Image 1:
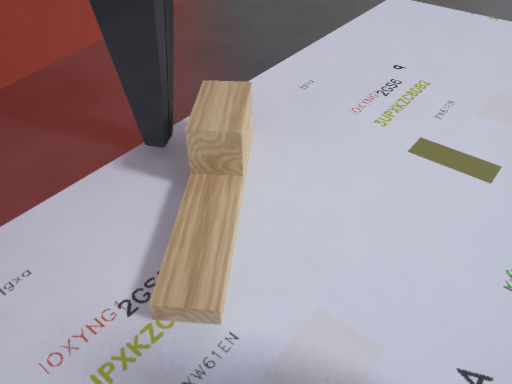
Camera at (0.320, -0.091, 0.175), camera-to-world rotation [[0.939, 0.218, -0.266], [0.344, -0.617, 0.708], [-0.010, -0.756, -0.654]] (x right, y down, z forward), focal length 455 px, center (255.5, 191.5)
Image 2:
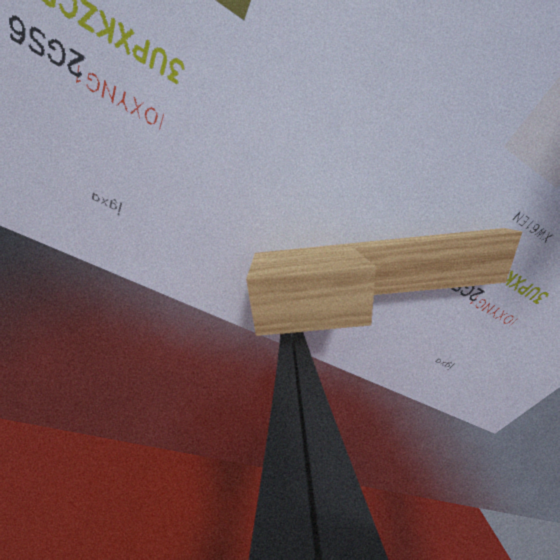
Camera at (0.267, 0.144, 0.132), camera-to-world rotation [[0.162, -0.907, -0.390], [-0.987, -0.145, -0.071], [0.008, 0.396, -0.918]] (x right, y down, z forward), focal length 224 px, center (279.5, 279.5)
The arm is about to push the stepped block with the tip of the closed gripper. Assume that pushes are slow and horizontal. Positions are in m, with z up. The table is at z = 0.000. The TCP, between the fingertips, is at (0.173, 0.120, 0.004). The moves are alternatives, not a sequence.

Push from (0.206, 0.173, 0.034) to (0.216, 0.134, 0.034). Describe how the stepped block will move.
It slides along with almost no turn.

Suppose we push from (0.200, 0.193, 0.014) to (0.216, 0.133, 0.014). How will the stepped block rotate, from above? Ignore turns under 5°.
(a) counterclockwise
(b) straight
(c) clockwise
b

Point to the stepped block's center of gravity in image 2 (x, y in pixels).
(344, 278)
